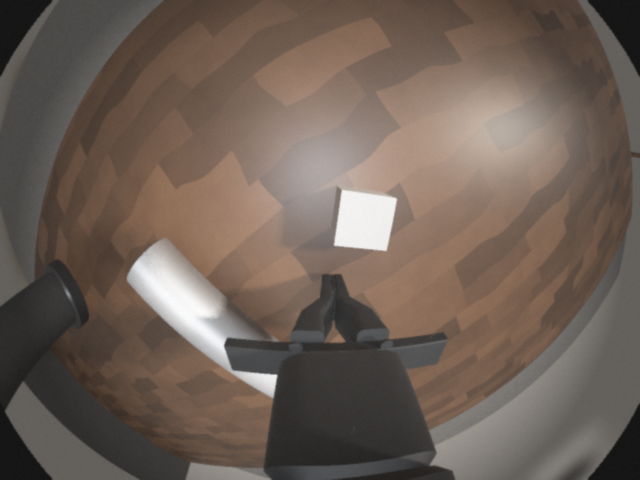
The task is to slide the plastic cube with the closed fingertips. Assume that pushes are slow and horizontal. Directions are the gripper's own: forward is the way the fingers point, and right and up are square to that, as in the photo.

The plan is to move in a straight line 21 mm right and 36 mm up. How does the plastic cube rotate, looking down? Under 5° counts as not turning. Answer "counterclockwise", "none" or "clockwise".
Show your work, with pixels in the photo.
The push goes from (331, 289) to (370, 232).
In the photo, it goes mostly up.
The center of mass is at (360, 215).
The push's line passes right of the center of mass.
Pushing up, right of the center of mass, turns it counterclockwise.
Answer: counterclockwise

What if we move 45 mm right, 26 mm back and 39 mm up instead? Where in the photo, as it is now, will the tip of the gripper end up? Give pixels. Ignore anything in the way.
(431, 243)

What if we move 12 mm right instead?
(351, 289)

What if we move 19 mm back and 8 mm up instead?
(334, 295)
